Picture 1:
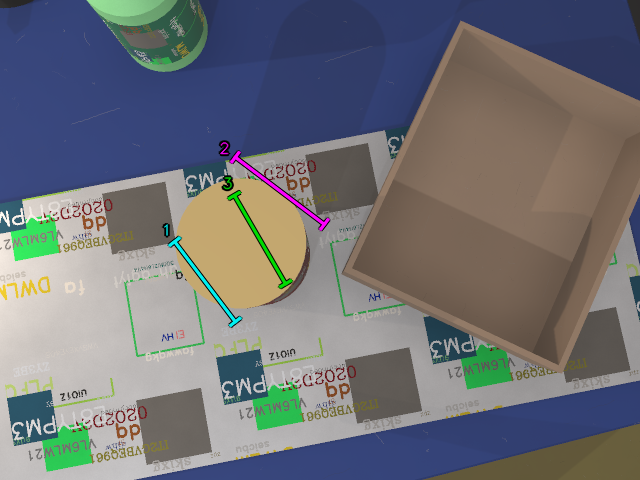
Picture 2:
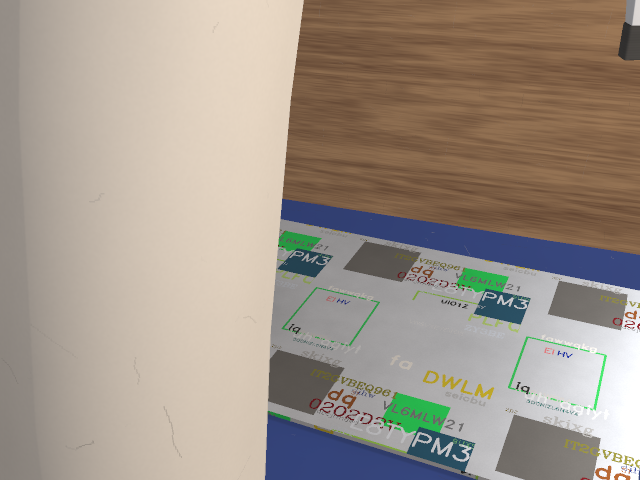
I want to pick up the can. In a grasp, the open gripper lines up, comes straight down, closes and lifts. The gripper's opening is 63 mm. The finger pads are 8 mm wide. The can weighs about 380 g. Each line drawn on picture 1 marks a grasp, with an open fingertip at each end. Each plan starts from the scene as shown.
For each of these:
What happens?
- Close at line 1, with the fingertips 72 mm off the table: It slips out as the fingers close.
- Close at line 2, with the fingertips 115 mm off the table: The fingers miss it, and close on air.
